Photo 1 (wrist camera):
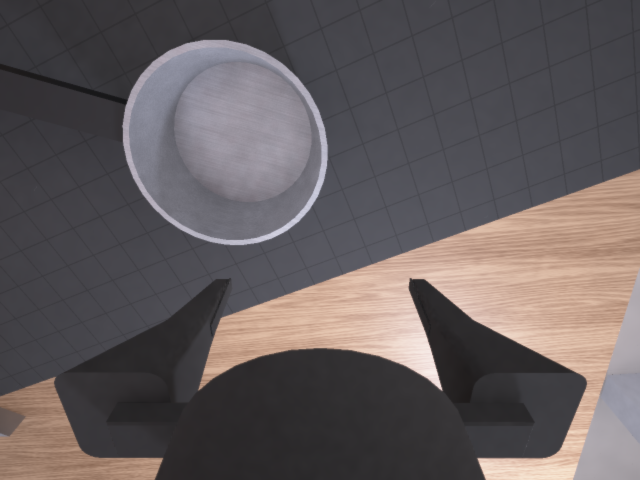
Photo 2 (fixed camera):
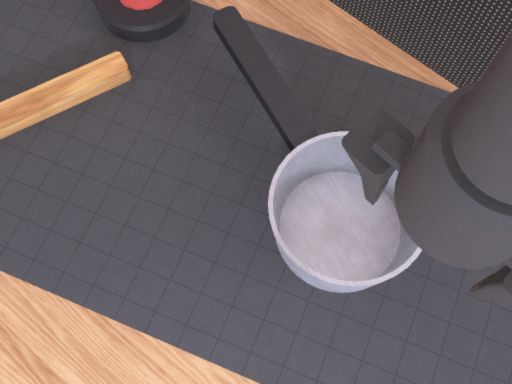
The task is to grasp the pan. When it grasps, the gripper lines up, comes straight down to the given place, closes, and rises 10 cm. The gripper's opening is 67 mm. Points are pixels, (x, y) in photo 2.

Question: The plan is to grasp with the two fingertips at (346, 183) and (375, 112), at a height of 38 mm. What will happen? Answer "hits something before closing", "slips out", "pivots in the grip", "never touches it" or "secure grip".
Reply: secure grip

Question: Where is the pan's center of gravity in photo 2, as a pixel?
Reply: (335, 207)
